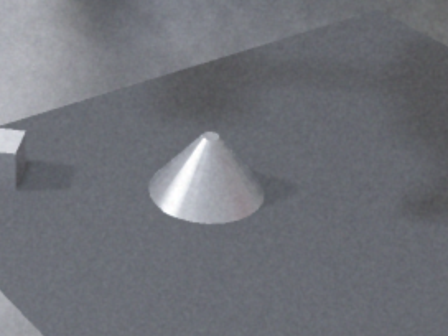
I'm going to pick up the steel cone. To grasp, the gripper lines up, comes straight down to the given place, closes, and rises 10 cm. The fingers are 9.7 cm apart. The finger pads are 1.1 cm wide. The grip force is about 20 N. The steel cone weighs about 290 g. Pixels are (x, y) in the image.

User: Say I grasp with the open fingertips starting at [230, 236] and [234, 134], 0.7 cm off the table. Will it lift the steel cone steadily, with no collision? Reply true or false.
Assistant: false
